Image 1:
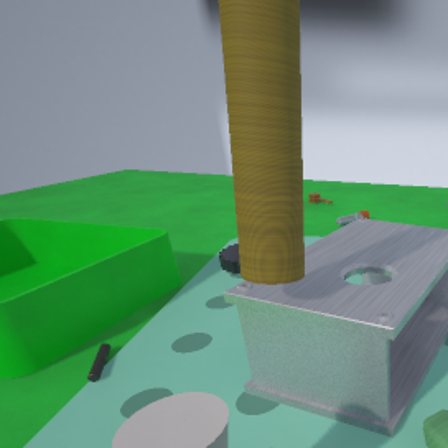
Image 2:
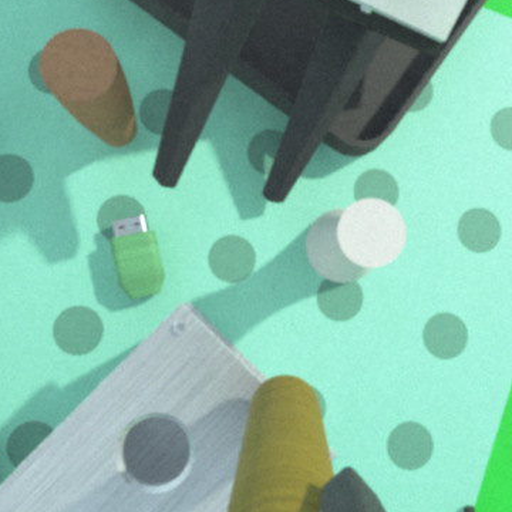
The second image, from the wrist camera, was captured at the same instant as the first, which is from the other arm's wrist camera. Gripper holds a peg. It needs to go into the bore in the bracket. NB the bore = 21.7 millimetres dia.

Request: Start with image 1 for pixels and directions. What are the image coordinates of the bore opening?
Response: (368,273)
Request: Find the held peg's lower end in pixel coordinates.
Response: (273,275)
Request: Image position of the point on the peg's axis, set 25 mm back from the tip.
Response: (270,202)
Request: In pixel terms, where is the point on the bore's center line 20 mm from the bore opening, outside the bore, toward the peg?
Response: (367,228)
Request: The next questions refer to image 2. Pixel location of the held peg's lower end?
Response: (285,409)
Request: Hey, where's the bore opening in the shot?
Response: (155,452)
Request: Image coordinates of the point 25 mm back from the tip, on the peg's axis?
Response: (284,434)
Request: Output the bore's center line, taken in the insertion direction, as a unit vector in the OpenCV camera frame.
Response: [-0.10, 0.09, 0.99]
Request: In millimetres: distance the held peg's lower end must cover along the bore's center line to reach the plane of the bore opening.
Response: 11.2 mm
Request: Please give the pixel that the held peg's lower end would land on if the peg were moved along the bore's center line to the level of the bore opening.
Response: (281,403)
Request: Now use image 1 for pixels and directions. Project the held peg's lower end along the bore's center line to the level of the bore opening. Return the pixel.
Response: (278,303)
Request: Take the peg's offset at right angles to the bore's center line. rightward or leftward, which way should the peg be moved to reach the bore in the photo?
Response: rightward
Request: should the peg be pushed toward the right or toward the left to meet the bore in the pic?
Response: toward the right
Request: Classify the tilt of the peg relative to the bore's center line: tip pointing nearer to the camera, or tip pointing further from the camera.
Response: Nearer
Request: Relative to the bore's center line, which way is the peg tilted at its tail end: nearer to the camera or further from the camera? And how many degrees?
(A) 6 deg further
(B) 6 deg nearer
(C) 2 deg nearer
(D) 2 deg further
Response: A
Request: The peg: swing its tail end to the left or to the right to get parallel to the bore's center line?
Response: Left
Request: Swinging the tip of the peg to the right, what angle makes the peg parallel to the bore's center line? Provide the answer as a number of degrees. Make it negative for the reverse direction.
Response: +5
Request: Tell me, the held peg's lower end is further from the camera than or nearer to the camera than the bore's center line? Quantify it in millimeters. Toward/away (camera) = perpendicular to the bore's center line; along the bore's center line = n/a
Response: 22.3 mm nearer
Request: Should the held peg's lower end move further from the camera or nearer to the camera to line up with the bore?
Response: Further
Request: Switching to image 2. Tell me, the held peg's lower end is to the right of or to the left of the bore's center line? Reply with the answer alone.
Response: Right
